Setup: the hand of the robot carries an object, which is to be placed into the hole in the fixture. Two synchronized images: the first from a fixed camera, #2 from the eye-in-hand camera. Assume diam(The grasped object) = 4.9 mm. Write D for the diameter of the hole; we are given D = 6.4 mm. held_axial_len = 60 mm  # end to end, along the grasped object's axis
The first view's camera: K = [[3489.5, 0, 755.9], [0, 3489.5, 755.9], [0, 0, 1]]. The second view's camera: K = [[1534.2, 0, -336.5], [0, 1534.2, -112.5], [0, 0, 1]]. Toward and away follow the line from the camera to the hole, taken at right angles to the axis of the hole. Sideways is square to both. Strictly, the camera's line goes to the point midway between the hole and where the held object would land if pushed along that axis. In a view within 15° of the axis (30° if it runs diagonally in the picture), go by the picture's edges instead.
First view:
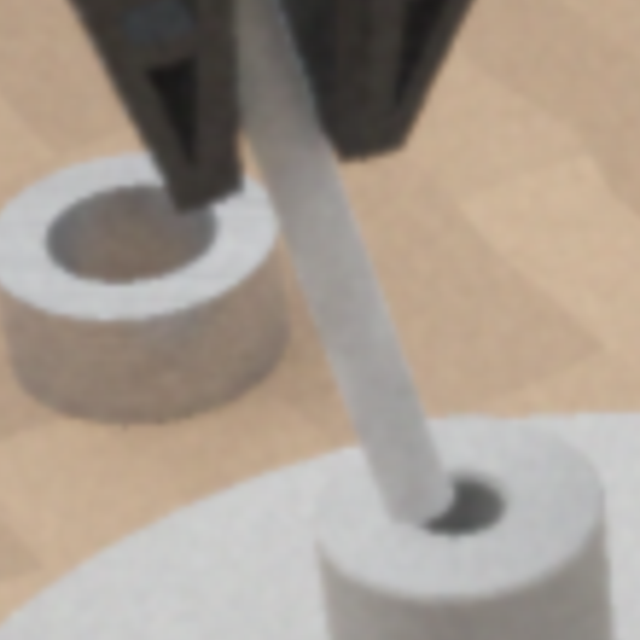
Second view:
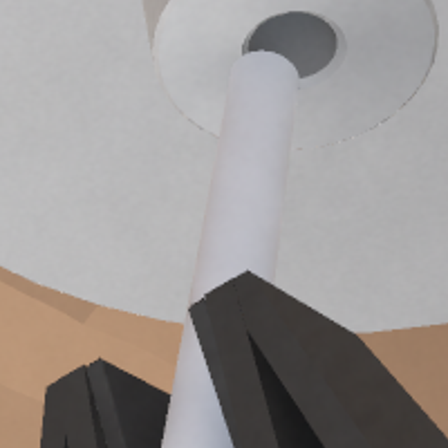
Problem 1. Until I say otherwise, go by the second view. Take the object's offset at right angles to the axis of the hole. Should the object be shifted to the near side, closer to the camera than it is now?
Yes
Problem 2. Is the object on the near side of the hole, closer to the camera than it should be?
No
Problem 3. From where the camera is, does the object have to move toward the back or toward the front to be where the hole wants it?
front
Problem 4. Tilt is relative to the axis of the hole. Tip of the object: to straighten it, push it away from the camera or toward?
Toward
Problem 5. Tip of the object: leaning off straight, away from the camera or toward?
Away
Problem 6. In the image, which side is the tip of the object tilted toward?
Right
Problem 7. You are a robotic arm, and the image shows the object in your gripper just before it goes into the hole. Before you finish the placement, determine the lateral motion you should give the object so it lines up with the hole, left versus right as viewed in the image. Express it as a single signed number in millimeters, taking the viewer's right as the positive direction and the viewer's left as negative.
+2.5 mm
